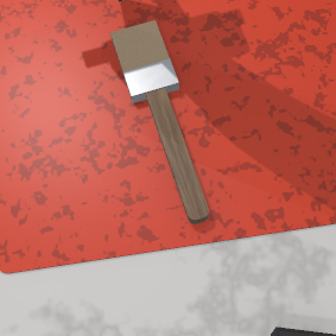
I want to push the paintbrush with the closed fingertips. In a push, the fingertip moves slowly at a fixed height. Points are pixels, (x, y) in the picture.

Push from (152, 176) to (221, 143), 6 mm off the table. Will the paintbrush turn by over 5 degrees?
Yes
